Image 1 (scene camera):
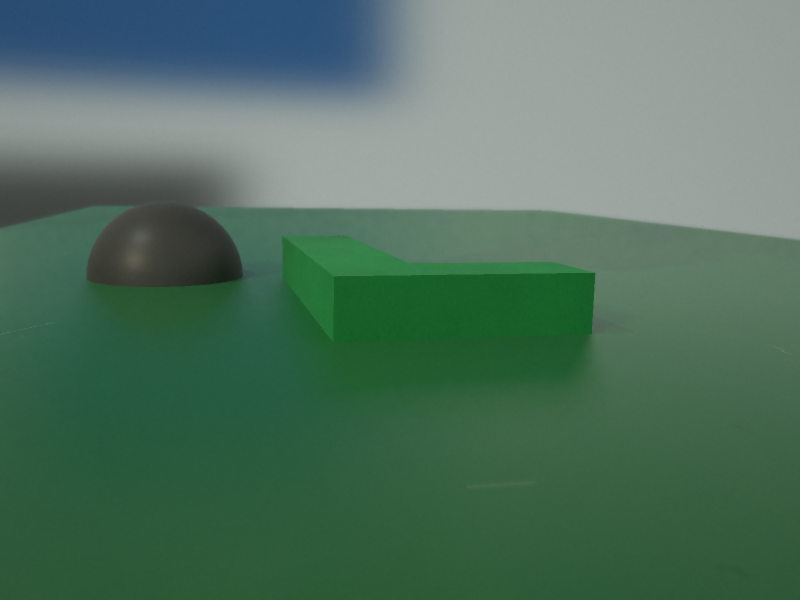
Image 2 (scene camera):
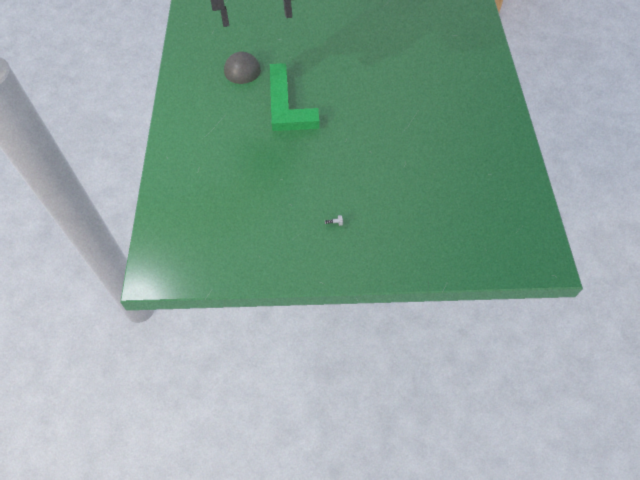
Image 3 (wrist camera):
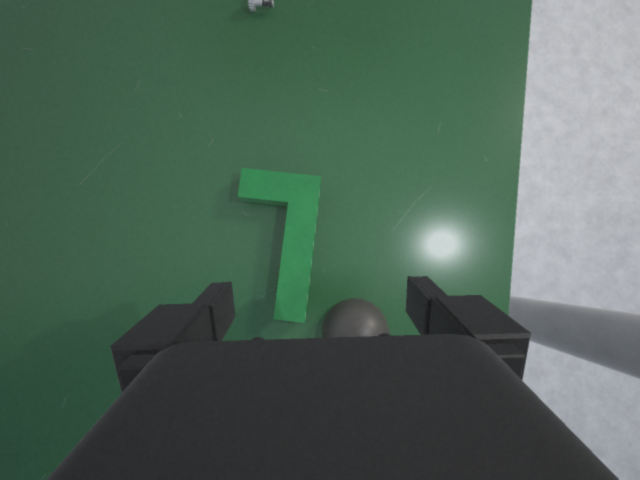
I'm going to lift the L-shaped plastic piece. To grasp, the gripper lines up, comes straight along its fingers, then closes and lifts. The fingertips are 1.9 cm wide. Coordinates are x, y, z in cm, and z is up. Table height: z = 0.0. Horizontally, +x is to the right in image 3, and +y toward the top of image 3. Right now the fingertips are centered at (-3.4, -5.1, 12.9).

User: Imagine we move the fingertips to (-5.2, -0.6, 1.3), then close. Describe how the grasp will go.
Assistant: It's held firmly, and lifts cleanly.

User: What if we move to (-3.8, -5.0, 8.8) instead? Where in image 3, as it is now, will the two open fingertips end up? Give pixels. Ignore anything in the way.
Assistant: (247, 289) and (379, 285)

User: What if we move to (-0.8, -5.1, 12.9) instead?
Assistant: (287, 298) and (459, 293)
